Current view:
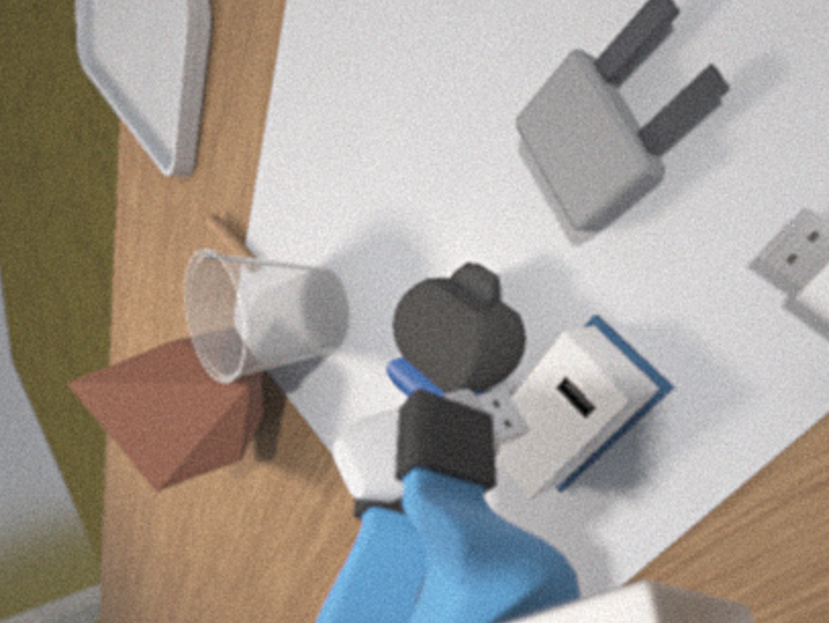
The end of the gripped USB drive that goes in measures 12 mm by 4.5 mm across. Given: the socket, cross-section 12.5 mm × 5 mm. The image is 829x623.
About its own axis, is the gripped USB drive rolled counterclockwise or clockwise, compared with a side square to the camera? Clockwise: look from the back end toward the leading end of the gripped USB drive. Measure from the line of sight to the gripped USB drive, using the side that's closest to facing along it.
Counterclockwise

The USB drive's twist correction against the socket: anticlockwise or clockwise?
The twist correction is anticlockwise.

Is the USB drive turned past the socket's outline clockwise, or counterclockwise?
clockwise

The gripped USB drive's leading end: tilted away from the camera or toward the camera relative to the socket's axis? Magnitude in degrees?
Toward, 8°

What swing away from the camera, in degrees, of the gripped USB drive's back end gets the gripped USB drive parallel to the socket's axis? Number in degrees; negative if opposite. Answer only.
-8

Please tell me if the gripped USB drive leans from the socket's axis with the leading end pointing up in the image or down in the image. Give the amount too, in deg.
0°

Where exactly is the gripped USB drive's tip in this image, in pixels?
[513, 412]

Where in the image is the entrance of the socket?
[575, 397]

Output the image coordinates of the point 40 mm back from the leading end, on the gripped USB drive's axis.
[374, 460]

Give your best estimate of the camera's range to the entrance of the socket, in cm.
14.8 cm

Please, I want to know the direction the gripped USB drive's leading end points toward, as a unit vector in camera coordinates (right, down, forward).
[0.78, -0.26, 0.56]

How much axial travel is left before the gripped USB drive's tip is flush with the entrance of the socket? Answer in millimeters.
28.3 mm

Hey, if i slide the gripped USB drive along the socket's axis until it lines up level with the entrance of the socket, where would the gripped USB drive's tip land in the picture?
[572, 392]

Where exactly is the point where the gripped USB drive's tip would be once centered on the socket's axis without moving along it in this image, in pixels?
[516, 418]
